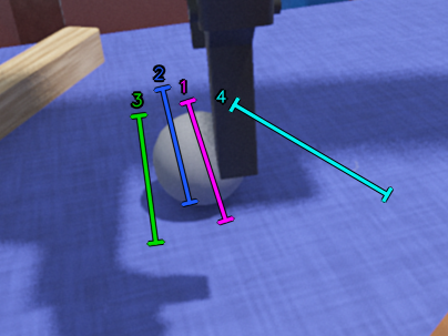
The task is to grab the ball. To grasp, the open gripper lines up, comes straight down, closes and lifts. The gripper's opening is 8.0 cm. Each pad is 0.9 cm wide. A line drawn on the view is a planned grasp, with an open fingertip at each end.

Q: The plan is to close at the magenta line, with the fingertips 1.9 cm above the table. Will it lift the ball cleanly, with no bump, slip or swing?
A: Yes.
